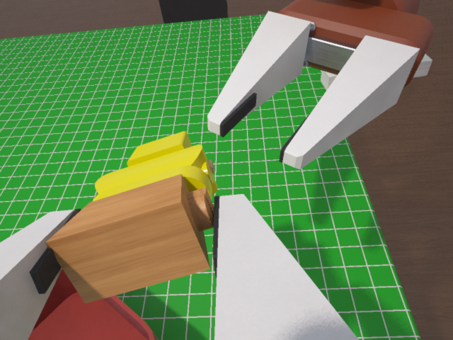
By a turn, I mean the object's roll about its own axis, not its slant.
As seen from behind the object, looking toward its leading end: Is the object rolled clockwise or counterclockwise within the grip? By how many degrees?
Counterclockwise, 12.8°

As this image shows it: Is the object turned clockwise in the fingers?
No
